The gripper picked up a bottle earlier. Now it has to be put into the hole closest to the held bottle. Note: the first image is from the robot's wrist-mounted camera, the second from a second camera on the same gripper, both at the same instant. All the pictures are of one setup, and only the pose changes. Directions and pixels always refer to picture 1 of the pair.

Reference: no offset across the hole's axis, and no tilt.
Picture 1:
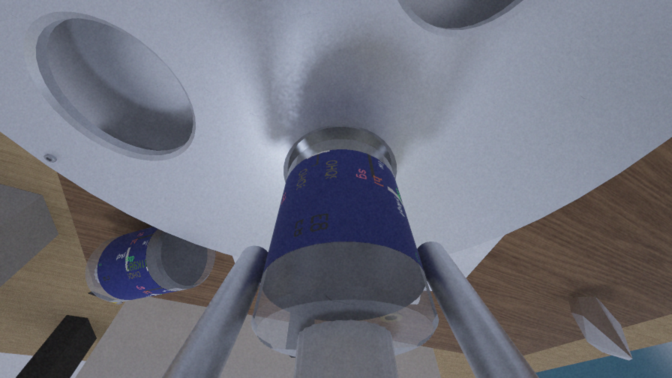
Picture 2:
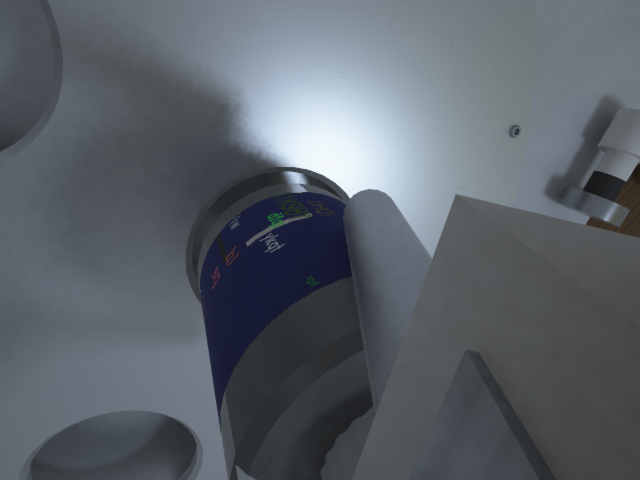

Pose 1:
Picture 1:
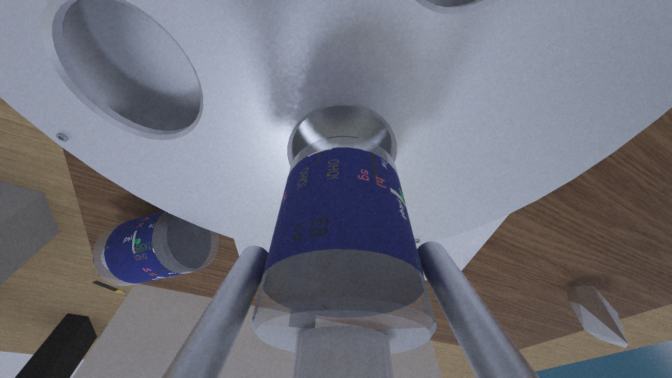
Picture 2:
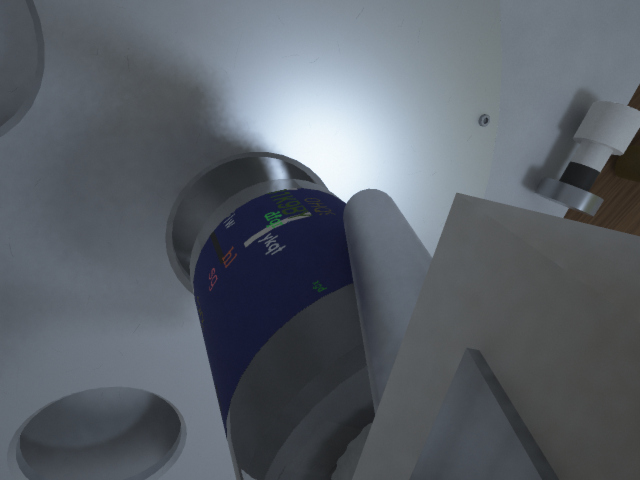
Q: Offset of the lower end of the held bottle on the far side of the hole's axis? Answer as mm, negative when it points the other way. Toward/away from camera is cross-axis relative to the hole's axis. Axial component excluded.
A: 3

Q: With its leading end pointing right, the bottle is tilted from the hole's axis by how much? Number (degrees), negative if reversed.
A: 2

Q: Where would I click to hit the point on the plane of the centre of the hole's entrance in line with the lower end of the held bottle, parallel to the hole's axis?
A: (342, 161)

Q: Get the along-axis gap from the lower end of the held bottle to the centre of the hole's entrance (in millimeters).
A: 16 mm

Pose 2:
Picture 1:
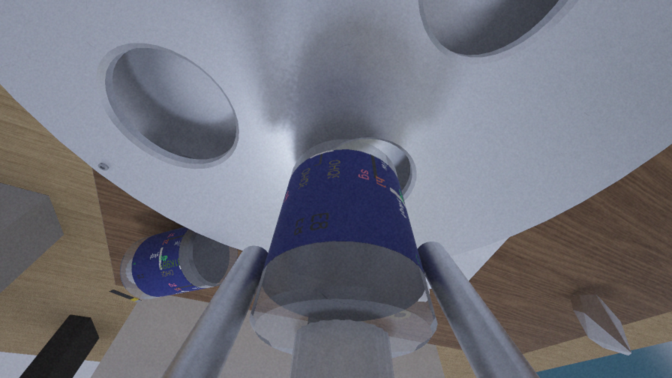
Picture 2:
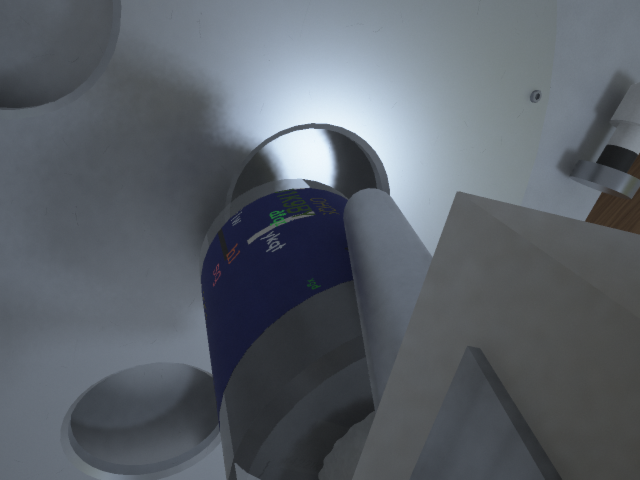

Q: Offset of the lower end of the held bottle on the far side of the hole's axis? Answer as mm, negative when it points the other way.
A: -12

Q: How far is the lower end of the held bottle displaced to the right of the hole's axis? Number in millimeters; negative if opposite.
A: -11

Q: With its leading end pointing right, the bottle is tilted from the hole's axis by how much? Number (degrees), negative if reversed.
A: 2

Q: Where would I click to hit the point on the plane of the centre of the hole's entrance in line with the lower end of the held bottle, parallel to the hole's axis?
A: (343, 169)

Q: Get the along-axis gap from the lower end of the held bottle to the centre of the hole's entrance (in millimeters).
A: 13 mm

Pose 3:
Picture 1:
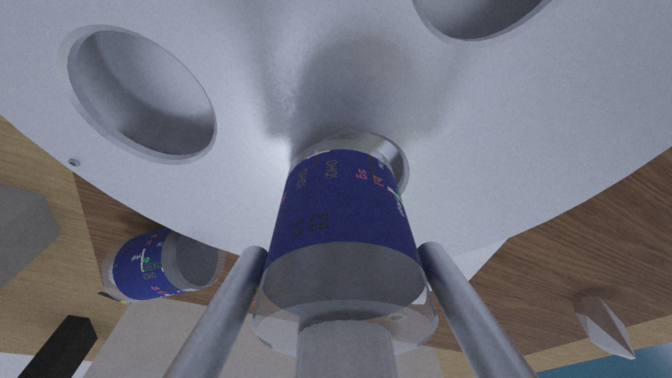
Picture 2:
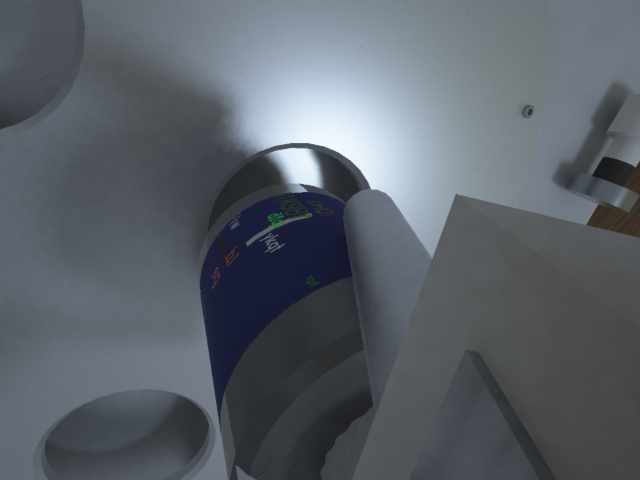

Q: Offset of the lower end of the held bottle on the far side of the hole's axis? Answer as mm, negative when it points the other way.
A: -4

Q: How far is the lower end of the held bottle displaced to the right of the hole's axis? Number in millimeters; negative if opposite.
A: -8

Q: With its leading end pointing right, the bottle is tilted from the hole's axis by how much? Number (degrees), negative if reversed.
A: 0

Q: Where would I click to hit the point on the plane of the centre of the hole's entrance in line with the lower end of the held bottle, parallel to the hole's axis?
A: (340, 175)

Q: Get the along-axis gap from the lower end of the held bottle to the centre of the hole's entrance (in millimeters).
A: 7 mm

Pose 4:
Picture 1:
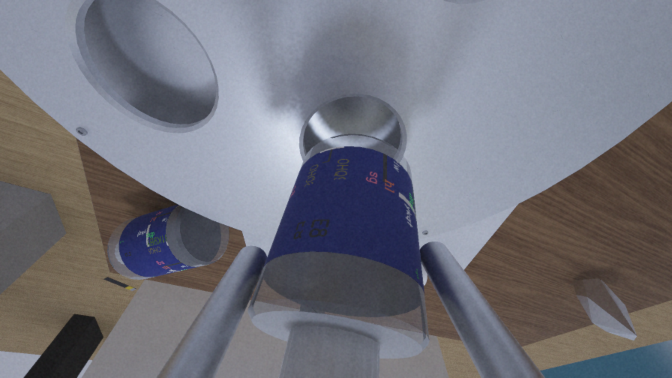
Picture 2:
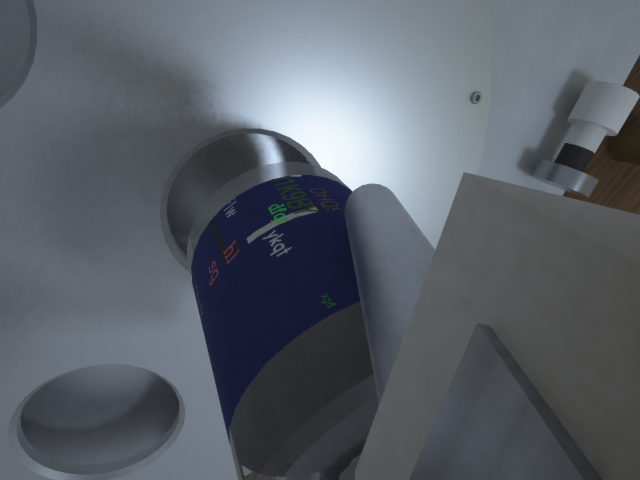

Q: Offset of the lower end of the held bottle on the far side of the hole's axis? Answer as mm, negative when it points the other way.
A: 4

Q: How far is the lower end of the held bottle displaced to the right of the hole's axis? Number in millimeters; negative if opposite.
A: 0

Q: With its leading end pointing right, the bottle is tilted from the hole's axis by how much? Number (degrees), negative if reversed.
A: 9

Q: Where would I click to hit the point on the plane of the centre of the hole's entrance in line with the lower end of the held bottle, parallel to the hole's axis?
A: (352, 153)

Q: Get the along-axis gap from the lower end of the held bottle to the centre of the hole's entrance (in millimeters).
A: 22 mm
